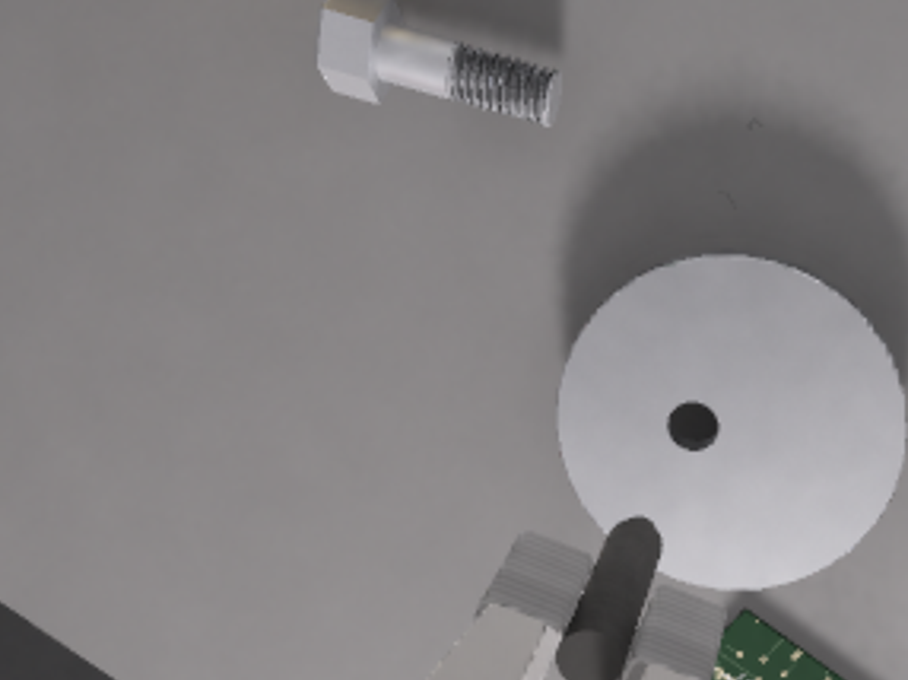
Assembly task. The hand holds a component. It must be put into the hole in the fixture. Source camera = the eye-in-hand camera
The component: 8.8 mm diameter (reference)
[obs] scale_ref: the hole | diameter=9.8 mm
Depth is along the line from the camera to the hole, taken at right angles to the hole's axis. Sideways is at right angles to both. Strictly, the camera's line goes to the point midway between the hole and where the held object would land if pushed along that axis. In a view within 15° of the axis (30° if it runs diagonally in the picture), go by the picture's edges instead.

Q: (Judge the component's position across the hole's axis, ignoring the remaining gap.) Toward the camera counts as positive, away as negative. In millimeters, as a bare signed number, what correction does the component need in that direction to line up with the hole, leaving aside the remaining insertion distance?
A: 7.2
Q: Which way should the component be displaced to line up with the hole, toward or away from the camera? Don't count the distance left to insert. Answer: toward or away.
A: toward
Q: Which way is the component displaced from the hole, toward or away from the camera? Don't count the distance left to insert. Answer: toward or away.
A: away
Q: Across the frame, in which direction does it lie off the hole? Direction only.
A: left
